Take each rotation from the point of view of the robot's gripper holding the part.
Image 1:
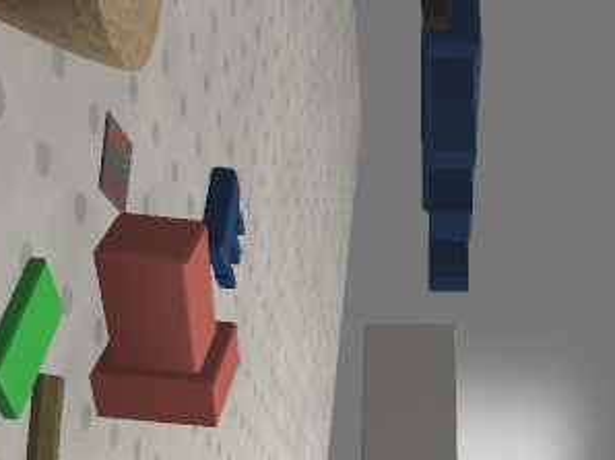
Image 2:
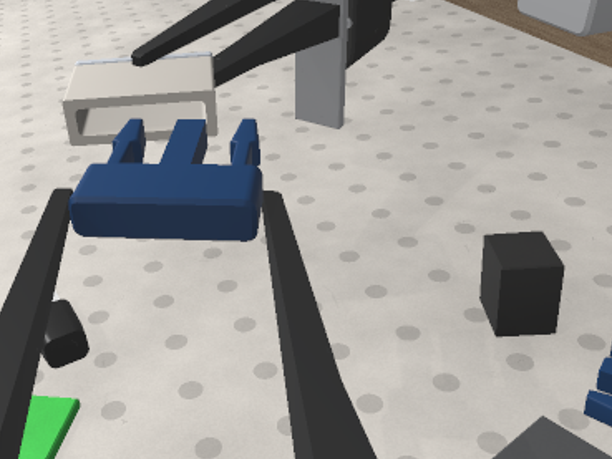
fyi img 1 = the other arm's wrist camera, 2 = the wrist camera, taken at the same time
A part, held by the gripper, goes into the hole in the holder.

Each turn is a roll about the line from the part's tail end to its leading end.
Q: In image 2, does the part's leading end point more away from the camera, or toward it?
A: away
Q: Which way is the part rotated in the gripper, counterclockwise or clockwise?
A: counterclockwise
